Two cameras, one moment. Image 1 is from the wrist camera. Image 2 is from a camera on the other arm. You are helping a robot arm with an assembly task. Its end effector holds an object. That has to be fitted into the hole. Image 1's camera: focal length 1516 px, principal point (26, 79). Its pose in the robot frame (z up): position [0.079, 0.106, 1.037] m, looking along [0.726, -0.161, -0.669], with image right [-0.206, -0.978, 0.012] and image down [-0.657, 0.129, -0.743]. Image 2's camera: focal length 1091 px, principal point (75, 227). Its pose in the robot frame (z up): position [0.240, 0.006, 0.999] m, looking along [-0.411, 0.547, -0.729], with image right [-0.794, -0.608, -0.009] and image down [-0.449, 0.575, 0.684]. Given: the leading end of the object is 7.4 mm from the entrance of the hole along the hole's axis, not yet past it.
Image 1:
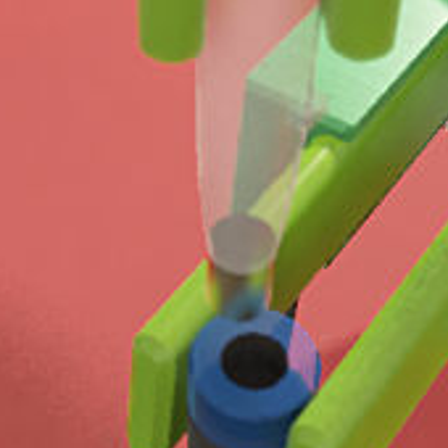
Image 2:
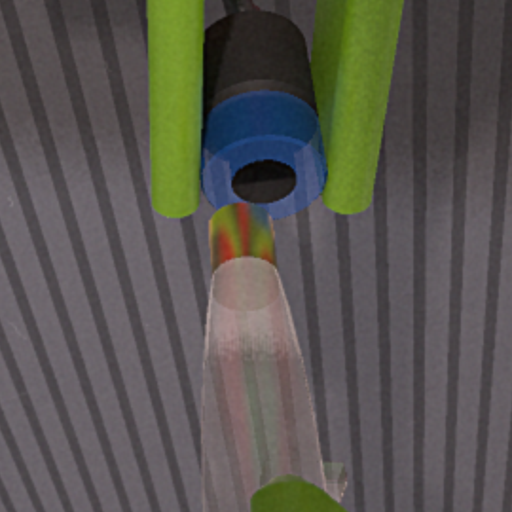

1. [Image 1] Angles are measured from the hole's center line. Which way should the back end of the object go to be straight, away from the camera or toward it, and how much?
Toward the camera, 3 degrees.
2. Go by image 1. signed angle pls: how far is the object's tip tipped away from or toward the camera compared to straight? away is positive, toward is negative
-3°
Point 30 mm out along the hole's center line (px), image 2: (290, 409)
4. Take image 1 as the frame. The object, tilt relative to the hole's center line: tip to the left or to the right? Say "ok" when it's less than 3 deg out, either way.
ok
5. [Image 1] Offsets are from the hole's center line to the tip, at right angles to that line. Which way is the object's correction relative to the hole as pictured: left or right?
Right
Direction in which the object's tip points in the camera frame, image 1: [0.05, 0.73, 0.68]
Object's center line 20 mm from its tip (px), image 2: (253, 371)
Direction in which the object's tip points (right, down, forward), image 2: [0.04, -0.72, 0.69]
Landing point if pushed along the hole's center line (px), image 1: (235, 337)
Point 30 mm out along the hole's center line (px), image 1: (265, 185)
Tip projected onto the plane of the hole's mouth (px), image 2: (235, 173)
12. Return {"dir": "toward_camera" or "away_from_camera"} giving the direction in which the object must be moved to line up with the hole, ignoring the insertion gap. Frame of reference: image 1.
{"dir": "toward_camera"}
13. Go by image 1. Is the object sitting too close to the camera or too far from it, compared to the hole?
Too far
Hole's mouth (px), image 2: (264, 182)
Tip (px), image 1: (237, 297)
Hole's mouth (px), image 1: (254, 361)
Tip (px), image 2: (240, 223)
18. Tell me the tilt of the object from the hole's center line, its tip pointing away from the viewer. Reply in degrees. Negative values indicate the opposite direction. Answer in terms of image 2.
3
